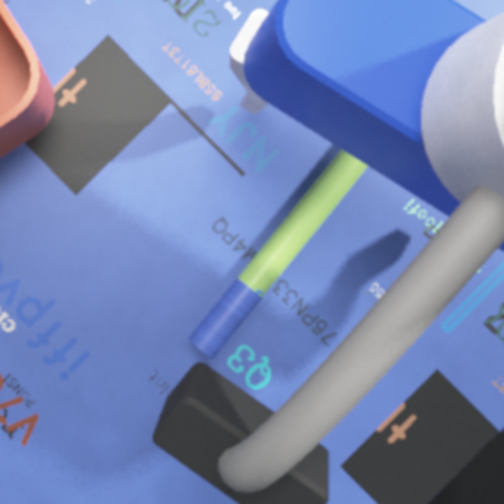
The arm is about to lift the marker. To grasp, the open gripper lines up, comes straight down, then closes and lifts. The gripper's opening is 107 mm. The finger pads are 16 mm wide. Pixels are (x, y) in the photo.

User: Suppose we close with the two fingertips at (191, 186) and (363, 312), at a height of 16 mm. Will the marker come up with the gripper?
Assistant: No
